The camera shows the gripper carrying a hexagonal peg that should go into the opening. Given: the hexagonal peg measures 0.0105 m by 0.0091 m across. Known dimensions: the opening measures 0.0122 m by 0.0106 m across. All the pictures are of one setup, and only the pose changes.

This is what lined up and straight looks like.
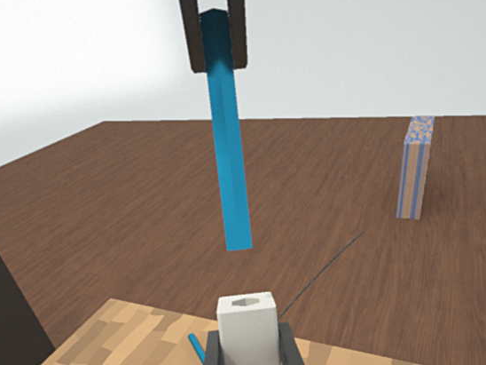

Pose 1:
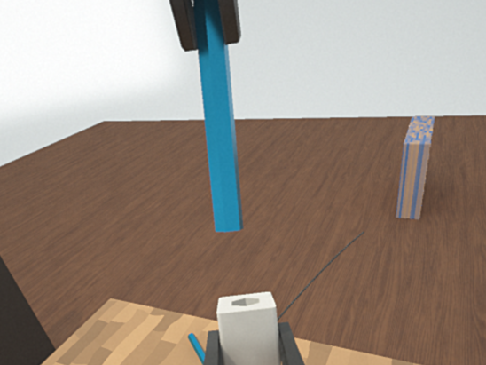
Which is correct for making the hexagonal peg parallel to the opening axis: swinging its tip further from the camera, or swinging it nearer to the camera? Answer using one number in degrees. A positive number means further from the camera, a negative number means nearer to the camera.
-1
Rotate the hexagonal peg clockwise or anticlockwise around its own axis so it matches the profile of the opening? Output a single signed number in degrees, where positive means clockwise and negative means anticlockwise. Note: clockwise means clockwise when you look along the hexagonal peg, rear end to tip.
-15
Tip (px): (229, 230)
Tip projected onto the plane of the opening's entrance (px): (237, 302)
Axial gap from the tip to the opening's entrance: 27.3 mm

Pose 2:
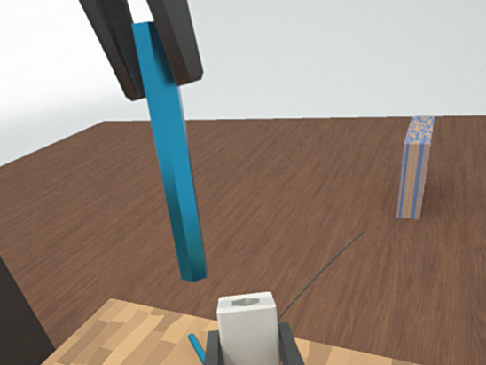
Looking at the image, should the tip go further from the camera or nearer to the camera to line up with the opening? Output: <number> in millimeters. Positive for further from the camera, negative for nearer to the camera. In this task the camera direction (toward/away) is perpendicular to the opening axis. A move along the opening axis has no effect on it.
+1.2
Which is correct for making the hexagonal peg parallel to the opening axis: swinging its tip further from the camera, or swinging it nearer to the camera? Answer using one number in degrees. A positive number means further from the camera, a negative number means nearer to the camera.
-19
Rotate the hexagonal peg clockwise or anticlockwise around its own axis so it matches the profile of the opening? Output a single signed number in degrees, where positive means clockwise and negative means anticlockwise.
-2
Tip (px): (194, 274)
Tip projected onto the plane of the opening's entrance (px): (199, 308)
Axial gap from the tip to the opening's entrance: 12.8 mm

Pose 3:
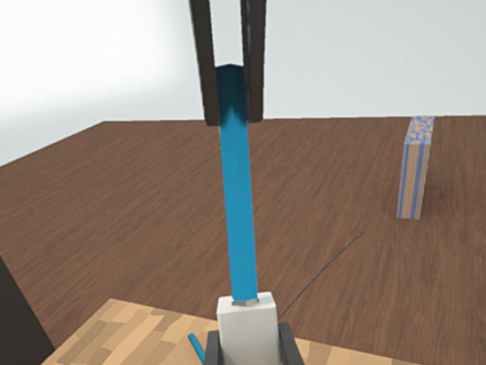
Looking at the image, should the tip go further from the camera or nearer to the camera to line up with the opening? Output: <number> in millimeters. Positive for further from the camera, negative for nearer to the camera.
+3.5
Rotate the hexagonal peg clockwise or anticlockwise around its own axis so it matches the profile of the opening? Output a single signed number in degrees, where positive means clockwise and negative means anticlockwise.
+5
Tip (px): (244, 297)
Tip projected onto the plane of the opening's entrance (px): (245, 304)
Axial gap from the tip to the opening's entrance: 2.7 mm

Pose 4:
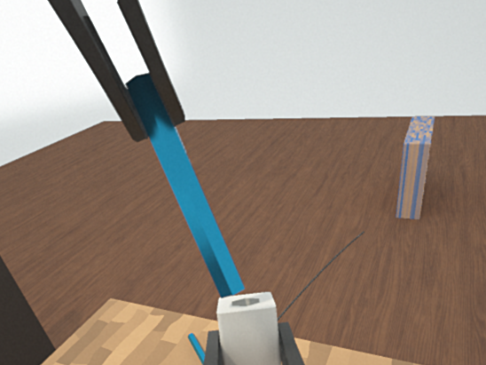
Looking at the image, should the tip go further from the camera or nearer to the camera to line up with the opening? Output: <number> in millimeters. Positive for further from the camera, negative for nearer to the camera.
+3.7
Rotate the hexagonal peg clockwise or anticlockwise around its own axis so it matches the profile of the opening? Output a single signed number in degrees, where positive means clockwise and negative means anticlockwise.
0
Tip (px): (233, 292)
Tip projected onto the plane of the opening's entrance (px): (234, 305)
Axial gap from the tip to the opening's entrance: 5.2 mm

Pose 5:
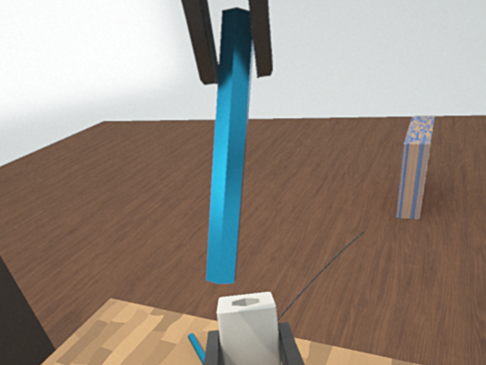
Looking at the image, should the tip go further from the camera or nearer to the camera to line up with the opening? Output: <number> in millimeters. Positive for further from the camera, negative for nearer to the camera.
+15.7
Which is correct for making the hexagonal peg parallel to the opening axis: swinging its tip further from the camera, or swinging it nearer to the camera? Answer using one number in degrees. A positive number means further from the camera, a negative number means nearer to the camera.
-4
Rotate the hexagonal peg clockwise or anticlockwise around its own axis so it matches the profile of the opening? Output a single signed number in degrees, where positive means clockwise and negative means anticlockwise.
-8
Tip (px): (221, 279)
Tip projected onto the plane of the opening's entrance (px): (225, 316)
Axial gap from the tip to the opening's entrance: 12.7 mm

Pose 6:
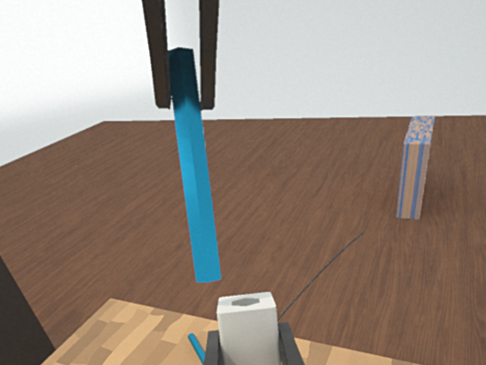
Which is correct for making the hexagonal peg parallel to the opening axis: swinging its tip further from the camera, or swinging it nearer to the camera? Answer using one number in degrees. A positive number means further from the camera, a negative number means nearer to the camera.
0
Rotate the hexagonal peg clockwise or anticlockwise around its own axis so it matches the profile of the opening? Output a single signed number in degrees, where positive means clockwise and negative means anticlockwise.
+1
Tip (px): (209, 279)
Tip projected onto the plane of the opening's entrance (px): (212, 305)
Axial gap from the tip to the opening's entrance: 10.2 mm

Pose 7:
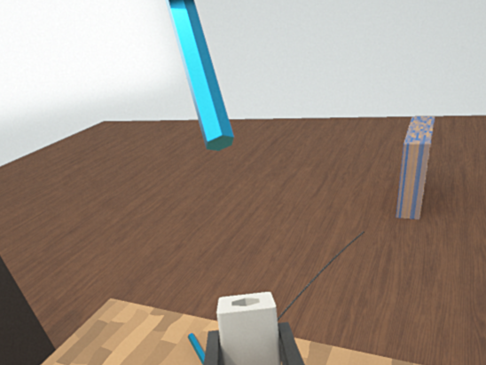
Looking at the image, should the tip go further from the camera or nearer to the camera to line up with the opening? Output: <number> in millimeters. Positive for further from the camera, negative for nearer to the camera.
+3.9
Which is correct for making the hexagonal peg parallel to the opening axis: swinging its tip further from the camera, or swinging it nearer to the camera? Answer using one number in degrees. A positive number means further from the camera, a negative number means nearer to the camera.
+20
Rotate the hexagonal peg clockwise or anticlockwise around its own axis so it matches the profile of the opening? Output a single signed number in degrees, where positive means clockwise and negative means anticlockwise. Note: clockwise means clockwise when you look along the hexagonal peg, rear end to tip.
+12
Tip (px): (220, 143)
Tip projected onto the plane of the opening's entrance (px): (238, 305)
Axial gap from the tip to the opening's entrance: 57.0 mm
